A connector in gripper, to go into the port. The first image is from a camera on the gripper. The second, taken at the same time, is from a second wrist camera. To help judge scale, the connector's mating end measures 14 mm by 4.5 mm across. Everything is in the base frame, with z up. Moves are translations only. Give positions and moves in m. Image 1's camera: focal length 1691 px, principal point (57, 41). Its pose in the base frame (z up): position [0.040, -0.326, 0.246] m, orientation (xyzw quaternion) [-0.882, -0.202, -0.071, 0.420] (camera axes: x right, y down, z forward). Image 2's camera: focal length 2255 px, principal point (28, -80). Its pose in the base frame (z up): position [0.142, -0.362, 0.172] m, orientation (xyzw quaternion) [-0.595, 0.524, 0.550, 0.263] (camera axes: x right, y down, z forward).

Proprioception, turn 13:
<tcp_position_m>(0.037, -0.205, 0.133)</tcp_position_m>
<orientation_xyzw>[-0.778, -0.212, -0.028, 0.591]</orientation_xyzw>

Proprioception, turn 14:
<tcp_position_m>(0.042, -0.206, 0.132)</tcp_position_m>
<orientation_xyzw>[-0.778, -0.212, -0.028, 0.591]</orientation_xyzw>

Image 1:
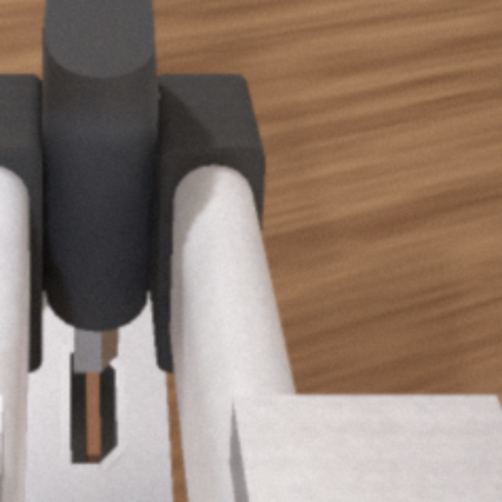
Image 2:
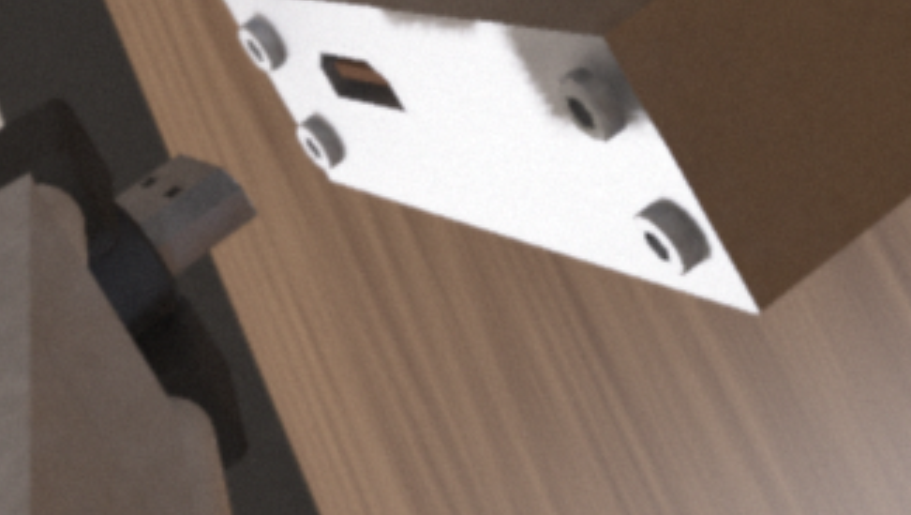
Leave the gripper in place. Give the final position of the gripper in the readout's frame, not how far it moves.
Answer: (0.042, -0.206, 0.132)
